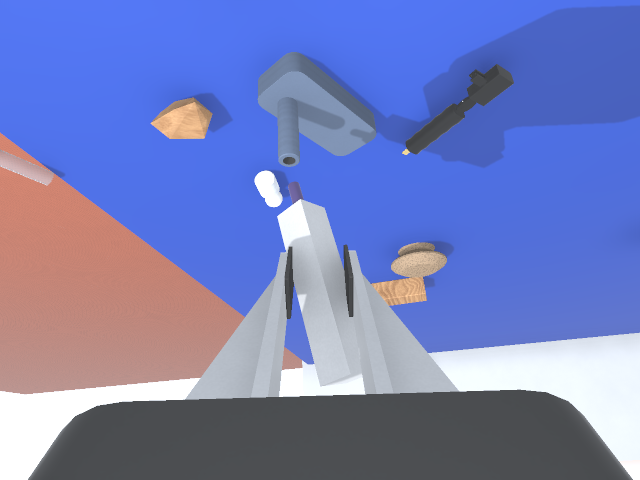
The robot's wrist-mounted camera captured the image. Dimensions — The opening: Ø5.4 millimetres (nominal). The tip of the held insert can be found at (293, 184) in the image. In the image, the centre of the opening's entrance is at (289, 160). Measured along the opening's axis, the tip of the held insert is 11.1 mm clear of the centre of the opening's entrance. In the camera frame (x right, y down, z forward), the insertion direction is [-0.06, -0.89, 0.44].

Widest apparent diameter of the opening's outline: 12 px
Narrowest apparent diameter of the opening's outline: 7 px
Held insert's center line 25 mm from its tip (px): (307, 235)
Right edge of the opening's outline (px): (295, 160)
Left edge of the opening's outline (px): (283, 160)
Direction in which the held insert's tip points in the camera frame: [-0.26, -0.87, 0.43]
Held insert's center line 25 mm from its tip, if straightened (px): (295, 236)
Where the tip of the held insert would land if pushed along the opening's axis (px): (292, 163)

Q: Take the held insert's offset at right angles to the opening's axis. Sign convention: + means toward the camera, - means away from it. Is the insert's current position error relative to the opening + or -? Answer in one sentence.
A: The error is -.

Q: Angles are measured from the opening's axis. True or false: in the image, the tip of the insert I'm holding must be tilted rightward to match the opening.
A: True

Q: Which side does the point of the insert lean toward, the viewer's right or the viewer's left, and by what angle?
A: The viewer's left, 12°

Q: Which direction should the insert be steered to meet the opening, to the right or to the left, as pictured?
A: It should be steered to the left.

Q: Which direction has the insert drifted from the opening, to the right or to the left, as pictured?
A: It has drifted to the right.
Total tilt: 12°
